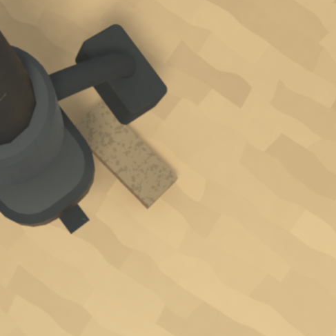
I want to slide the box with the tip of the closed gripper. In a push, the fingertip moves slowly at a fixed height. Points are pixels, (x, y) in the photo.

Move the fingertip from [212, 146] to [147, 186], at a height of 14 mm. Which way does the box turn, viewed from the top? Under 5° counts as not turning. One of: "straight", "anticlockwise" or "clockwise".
clockwise
